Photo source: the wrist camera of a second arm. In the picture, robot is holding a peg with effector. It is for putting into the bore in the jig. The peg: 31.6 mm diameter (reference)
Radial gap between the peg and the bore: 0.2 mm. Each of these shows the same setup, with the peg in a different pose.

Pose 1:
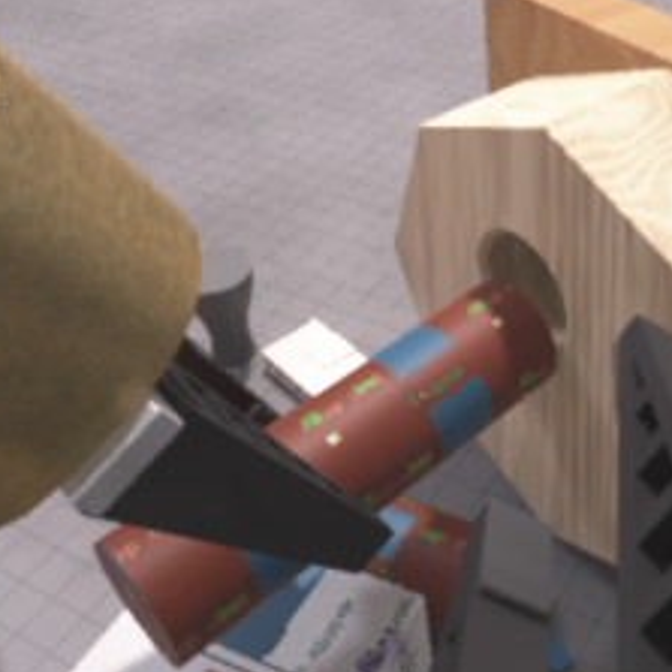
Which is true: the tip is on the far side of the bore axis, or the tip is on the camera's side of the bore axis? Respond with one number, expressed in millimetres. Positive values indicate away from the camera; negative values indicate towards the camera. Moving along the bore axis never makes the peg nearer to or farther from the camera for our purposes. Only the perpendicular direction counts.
8.7
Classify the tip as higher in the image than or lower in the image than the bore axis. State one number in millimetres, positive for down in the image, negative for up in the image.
8.6
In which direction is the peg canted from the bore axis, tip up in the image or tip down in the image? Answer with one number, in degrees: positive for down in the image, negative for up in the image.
-5
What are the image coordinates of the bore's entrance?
(520, 290)
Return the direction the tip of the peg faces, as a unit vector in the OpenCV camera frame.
[0.69, -0.46, 0.56]

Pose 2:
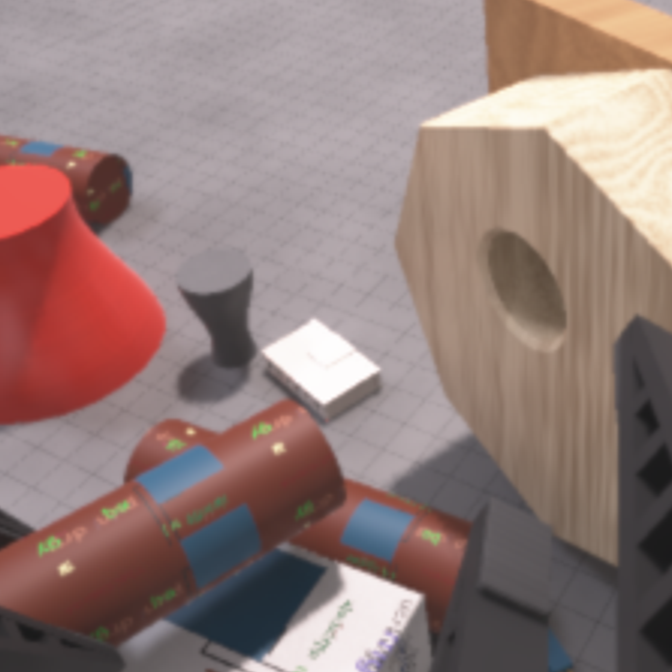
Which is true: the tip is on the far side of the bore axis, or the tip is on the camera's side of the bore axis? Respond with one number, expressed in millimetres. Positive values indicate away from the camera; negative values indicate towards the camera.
31.5
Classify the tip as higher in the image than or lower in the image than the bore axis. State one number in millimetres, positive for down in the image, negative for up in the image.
9.7
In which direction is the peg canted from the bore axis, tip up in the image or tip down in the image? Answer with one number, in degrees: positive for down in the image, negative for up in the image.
0
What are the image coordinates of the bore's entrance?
(520, 290)
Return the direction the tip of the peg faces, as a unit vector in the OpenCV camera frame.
[0.73, -0.38, 0.56]

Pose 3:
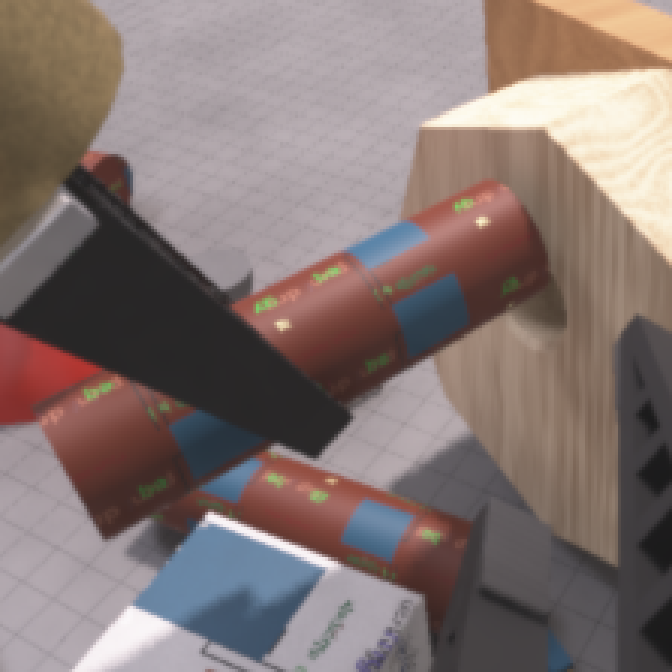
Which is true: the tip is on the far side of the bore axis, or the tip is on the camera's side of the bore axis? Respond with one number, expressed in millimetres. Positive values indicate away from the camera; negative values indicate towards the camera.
-14.3
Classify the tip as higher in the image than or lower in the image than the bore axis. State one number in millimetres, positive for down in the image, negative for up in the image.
-13.2
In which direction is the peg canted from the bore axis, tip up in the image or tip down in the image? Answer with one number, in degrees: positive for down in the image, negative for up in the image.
0
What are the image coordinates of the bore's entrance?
(520, 290)
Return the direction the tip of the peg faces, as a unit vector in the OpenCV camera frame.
[0.79, -0.43, 0.44]

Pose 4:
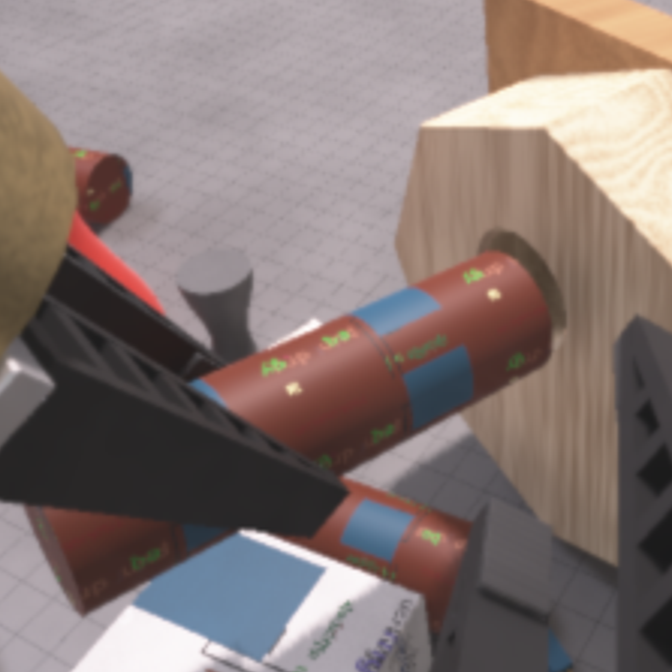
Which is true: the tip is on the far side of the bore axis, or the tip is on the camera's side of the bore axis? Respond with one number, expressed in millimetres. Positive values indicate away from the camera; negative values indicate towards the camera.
-12.7
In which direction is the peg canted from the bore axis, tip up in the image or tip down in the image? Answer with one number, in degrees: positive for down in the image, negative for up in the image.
3
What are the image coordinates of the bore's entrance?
(520, 290)
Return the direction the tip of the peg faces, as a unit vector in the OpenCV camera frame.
[0.75, -0.34, 0.56]

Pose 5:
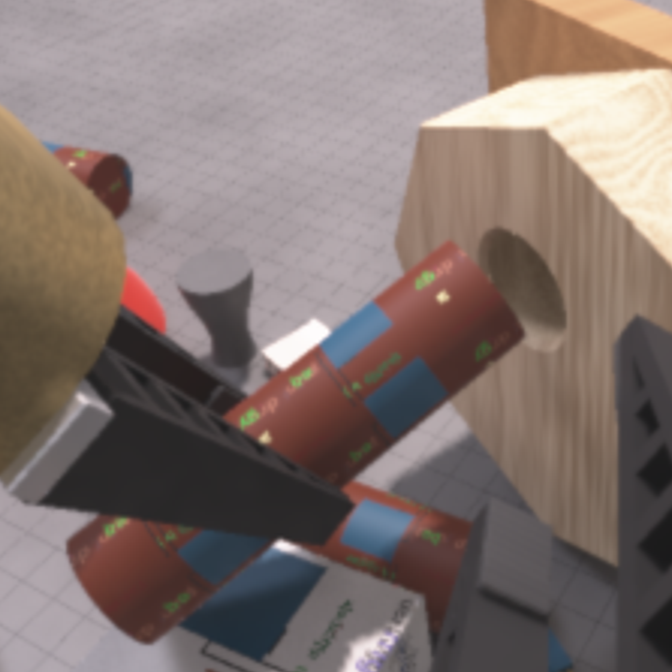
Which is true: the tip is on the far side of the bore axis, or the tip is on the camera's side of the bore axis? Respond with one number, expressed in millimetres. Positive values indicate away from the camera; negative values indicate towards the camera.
-5.4
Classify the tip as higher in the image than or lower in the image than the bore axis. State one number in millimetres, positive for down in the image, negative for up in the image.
-4.6
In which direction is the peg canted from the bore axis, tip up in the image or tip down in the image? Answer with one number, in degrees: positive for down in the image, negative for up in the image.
-10
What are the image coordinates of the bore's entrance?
(520, 290)
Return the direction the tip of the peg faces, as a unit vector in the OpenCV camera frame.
[0.77, -0.62, 0.19]

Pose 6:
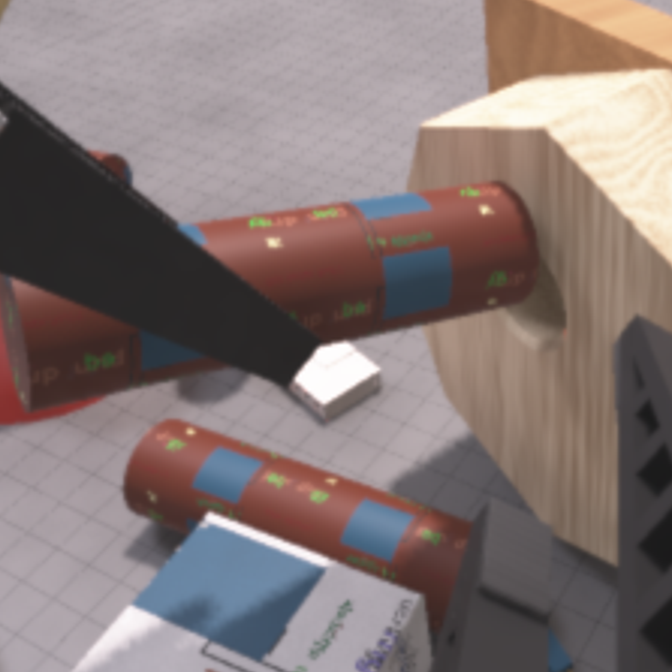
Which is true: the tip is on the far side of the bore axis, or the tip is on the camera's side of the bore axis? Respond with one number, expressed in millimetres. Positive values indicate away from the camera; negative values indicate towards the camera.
-11.7
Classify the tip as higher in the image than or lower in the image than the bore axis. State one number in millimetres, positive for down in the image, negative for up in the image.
-12.8
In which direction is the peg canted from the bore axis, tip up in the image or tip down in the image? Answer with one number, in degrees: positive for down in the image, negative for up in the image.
15
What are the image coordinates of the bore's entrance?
(520, 290)
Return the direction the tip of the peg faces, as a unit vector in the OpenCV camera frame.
[0.82, -0.15, 0.55]

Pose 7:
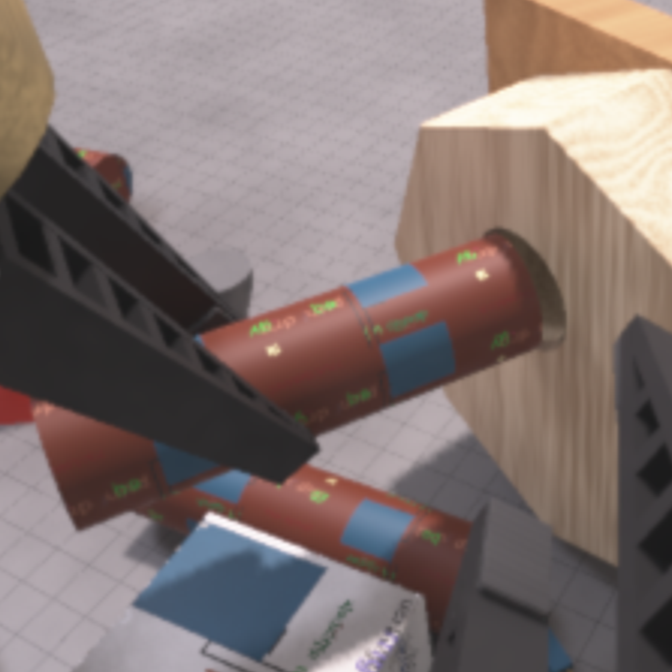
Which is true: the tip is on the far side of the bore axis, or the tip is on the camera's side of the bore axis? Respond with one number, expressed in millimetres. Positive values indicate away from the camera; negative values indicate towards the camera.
-4.4
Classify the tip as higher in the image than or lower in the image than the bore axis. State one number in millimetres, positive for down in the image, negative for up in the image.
-0.6
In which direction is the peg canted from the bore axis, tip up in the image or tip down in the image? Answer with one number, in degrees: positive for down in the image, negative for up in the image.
8
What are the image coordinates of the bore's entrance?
(520, 290)
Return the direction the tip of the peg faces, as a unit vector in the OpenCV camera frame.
[0.87, -0.31, 0.38]

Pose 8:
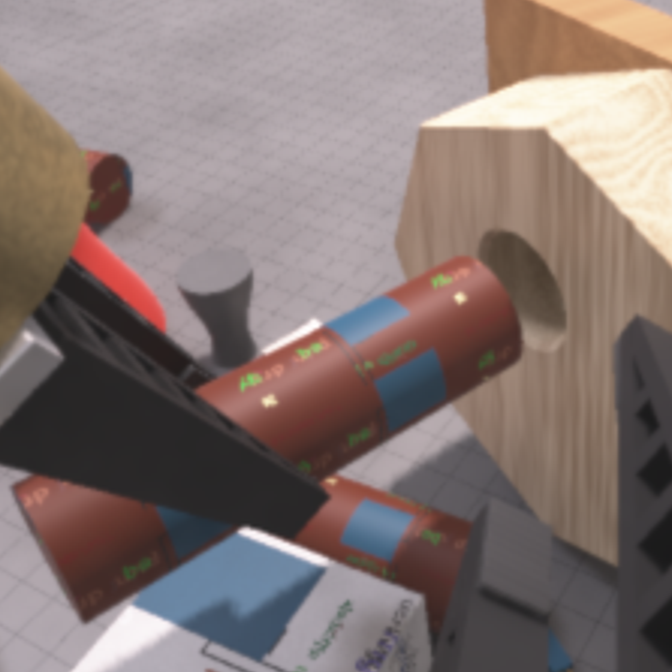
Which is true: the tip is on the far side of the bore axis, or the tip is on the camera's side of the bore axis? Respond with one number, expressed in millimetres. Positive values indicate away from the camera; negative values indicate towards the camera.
0.0
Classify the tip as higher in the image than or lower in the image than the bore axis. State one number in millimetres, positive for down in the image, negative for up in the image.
0.0
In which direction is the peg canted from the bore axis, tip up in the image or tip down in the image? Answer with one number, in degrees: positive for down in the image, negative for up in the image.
0
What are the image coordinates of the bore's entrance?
(520, 290)
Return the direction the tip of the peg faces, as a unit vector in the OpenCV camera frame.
[0.75, -0.40, 0.53]
